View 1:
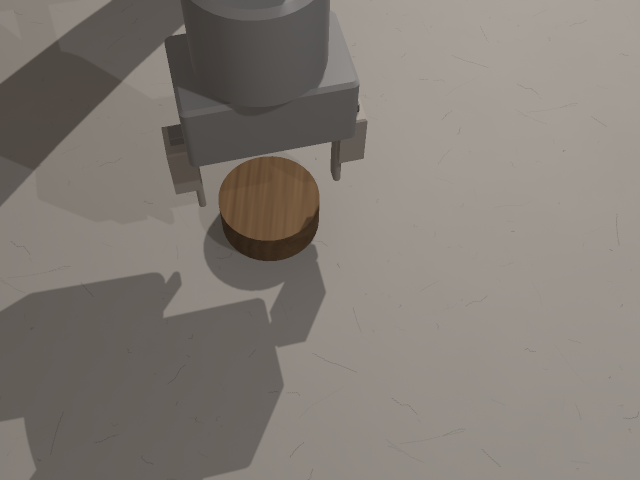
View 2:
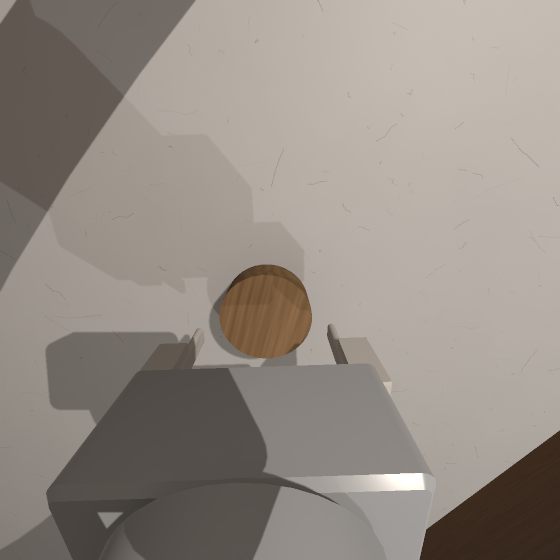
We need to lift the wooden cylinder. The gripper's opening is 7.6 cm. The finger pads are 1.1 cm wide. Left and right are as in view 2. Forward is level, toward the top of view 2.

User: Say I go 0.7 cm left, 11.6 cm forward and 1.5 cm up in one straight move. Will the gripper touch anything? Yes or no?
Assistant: No
